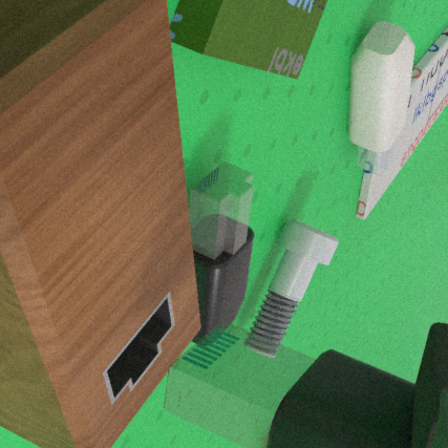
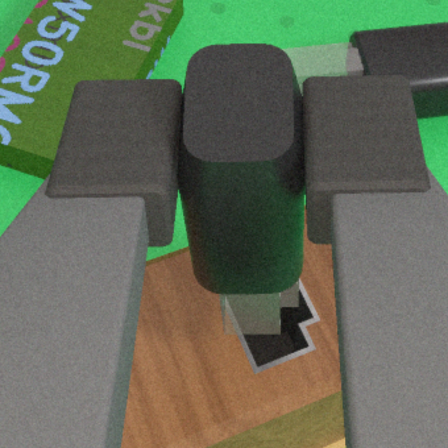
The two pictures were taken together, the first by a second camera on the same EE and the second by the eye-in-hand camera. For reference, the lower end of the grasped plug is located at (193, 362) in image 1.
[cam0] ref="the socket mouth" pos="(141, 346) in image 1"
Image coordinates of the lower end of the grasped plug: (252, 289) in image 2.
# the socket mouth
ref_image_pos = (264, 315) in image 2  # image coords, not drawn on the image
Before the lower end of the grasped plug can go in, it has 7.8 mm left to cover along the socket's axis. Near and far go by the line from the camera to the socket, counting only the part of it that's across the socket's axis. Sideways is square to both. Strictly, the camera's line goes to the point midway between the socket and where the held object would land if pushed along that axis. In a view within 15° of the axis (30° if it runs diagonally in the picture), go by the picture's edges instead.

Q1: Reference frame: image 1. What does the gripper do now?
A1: Swing the grasped plug's rear end 4.5 degrees further from the camera, pivoting on its tip. Twist it 23.4 degrees anticlockwise, as seen from its rear end. Move the grasped plug 1.0 mm toward the bottom of the picture and 1.6 mm further from the camera. Then guide it straight in.
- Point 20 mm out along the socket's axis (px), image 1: (275, 412)
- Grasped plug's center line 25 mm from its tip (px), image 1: (371, 440)
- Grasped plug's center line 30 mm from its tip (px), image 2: (242, 155)
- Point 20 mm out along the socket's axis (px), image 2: (274, 235)
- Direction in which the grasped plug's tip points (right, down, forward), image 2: [0.01, 0.60, 0.80]
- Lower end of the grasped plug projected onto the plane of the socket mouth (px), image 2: (249, 318)
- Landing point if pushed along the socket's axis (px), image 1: (141, 337)
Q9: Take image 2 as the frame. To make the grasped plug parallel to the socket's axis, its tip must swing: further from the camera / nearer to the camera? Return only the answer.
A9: Nearer
